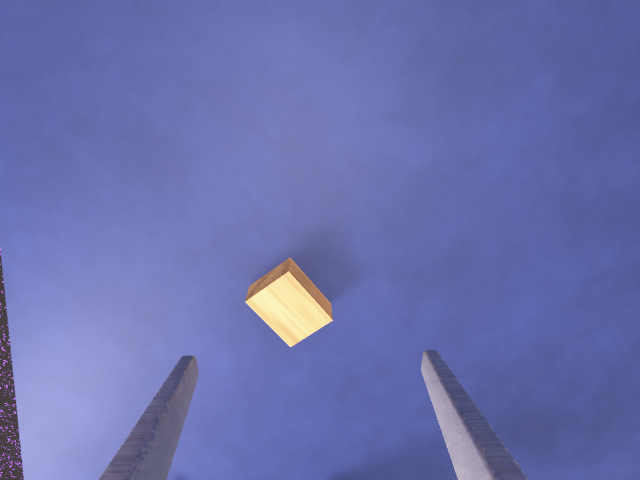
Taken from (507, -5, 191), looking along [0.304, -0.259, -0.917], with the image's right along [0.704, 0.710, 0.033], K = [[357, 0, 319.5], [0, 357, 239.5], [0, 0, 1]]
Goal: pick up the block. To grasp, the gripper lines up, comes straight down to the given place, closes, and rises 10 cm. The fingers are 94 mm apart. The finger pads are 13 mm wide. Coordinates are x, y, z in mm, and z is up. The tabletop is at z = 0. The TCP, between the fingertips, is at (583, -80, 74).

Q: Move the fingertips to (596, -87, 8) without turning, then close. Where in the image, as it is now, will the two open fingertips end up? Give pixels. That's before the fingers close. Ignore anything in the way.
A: (238, 304) and (393, 301)

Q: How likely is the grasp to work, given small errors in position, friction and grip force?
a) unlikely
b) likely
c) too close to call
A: b

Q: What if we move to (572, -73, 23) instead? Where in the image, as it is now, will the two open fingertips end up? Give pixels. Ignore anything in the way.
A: (216, 277) and (392, 274)

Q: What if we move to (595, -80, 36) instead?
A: (236, 326) and (415, 322)

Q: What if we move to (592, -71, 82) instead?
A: (225, 379) and (459, 373)

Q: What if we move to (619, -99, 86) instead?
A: (231, 455) and (448, 448)
